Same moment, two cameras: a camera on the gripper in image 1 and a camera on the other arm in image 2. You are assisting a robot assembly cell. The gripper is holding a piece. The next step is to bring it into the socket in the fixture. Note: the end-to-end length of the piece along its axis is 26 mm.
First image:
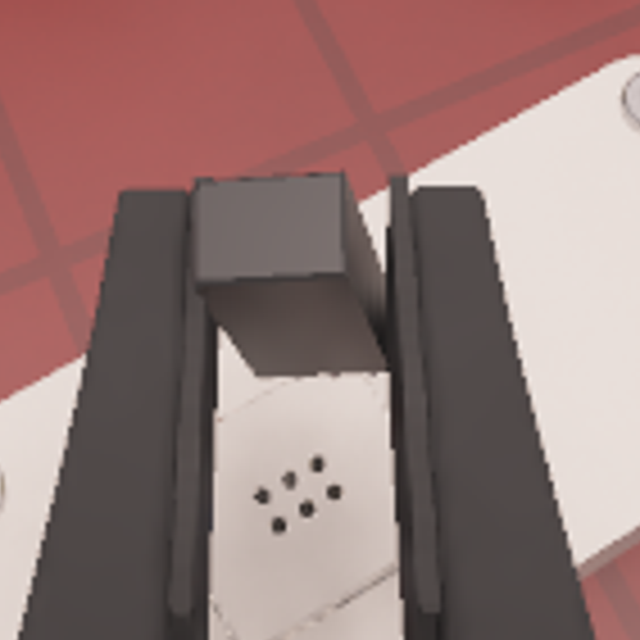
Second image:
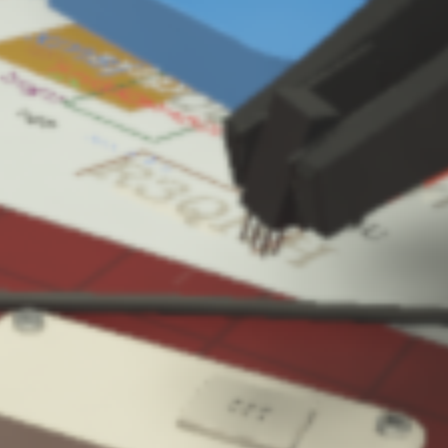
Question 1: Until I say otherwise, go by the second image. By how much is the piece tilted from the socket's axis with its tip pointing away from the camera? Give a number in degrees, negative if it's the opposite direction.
4
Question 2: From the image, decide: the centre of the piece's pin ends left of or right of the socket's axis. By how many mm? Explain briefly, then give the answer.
Tip at (257, 247), socket at (249, 409)
Gap along the axis ≈ 29.4 mm
Pushed straight in, it lands at (235, 404)
Its miss has a component of 13.9 px left
Scale that way ≈ 5.98 px/mm
Offset = 13.9 / 5.98 = 2.3 mm
Answer: Left, 2.3 mm
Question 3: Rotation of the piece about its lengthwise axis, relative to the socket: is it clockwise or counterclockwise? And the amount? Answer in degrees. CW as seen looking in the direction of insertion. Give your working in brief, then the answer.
Across its tip, its midline runs from (246, 237) to (269, 257)
Matched to the socket, that would run from (241, 240) to (274, 254)
So it's rolled about 30° clockwise
Answer: Clockwise, 30°
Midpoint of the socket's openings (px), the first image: (298, 493)
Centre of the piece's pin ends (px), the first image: (334, 351)
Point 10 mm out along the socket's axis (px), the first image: (299, 455)
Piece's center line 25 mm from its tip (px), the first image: (272, 233)
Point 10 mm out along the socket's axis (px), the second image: (256, 357)
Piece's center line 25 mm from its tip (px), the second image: (305, 107)
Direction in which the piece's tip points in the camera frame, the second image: [-0.25, 0.81, 0.53]
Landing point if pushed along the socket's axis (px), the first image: (326, 480)
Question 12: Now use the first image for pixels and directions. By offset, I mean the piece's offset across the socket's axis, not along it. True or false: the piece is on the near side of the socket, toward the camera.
False
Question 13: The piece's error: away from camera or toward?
Away from the camera.
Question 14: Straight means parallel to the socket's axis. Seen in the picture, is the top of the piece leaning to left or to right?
left
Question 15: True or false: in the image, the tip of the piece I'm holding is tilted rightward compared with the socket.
True
